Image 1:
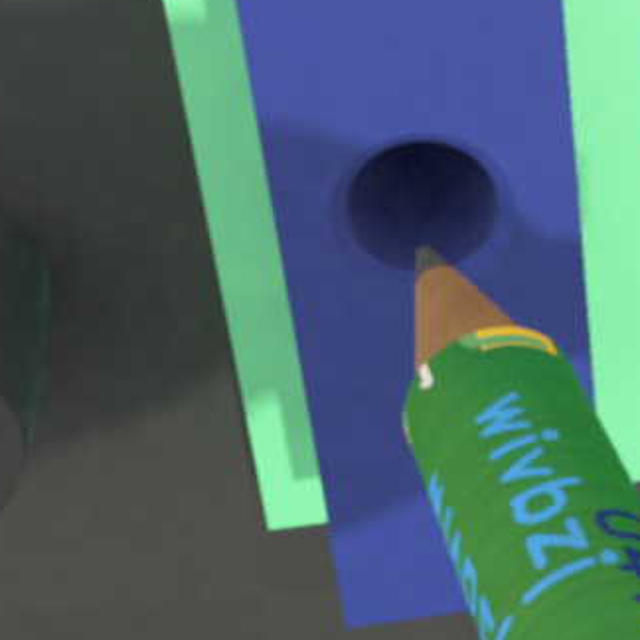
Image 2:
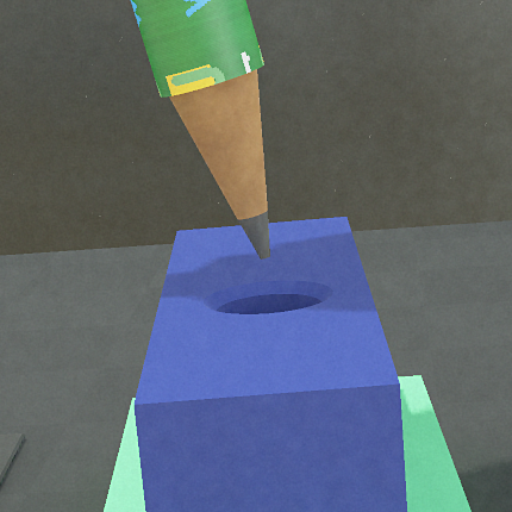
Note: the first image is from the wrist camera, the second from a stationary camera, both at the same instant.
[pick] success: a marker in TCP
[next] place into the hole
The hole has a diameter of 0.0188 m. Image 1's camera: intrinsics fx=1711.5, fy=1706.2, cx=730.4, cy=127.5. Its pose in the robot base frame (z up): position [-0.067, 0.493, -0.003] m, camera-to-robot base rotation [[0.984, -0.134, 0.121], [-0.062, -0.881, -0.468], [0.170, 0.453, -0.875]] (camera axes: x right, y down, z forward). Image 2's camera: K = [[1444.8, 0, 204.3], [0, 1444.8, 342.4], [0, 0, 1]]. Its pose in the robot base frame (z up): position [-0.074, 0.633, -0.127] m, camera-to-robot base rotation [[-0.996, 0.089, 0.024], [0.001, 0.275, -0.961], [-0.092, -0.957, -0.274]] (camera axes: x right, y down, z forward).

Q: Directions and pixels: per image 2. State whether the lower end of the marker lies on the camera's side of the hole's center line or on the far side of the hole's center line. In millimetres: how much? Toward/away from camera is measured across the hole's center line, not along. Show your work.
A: Image 2: leading end at (265, 257), hole at (268, 296)
Image 1: leading end at (424, 252), hole at (422, 215)
Let g be the gap along the axis, d the offset away from image 2's camera, and s the offset to the right in image 2
s ≈ 0.1 mm
In image 2 it looks 6.9 mm out along the axis: 0.97 g + 0.25 d = 6.9
In image 1 it looks 4.5 mm out along the axis: 0.5 g + 0.86 d + 0.09 s = 4.5
Solving: g = 6.8 mm, d = 1.3 mm
Final answer: 1.3 mm to the far side
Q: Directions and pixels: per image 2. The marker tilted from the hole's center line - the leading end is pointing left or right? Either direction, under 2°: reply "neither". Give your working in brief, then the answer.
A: Leading end at (265, 257)
30 mm back along its center line: (215, 92)
If it were straight, that would be at (251, 85)
The difference has a component of 35.8 px left
At about 5.89 px/mm, that's 35.8 / 5.89 = 6.1 mm
Its back end leans asin(6.1 / 30) = 12° that way, so its leading end points right
Final answer: Right
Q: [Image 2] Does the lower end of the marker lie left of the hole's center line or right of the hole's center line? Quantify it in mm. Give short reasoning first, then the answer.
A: Leading end at (265, 257), hole at (268, 296)
Gap along the axis ≈ 6.8 mm
Pushed straight in, it lands at (268, 294)
Its miss has a component of 0.6 px right
Scale that way ≈ 5.68 px/mm
Offset = 0.6 / 5.68 = 0.1 mm
Final answer: 0.1 mm right
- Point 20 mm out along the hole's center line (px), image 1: (425, 302)
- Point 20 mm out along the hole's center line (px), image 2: (258, 184)
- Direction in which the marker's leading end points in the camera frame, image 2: [0.29, 0.92, 0.25]
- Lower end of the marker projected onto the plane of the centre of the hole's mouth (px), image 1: (423, 224)
